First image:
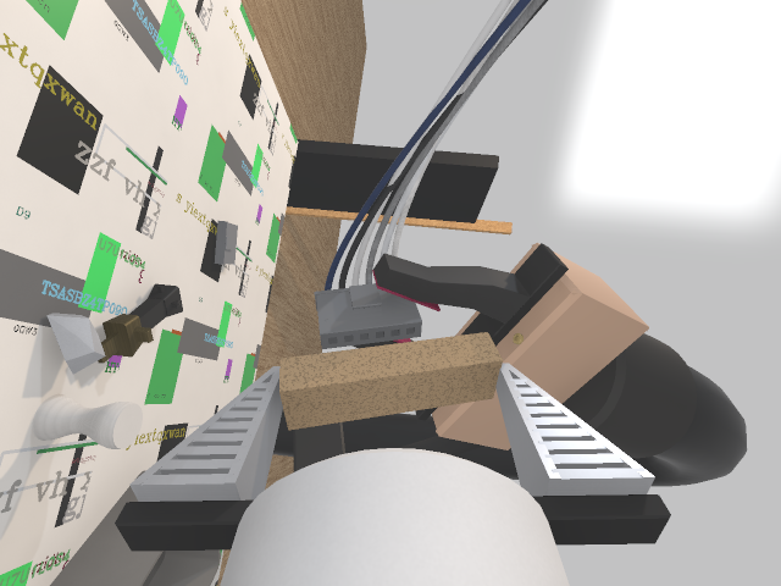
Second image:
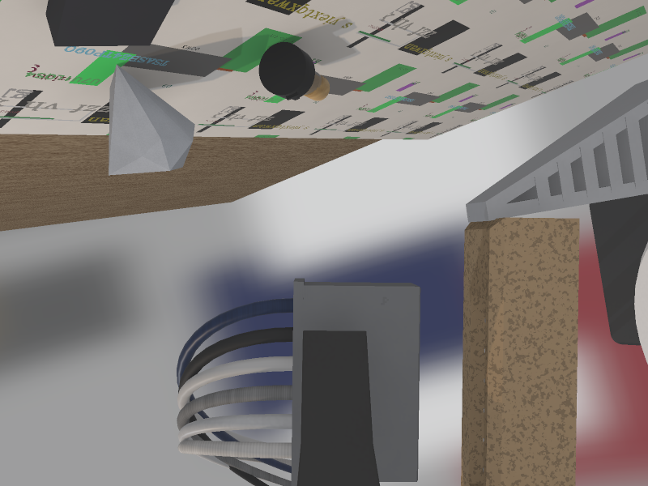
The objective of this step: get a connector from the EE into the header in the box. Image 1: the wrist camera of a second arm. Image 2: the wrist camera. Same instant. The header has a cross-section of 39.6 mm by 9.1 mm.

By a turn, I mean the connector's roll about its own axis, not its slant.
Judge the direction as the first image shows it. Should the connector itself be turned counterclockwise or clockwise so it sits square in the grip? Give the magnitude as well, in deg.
clockwise, 31°
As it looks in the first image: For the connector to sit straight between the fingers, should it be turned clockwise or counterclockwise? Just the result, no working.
clockwise
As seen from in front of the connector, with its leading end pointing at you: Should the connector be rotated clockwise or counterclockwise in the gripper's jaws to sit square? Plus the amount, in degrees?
clockwise, 31°
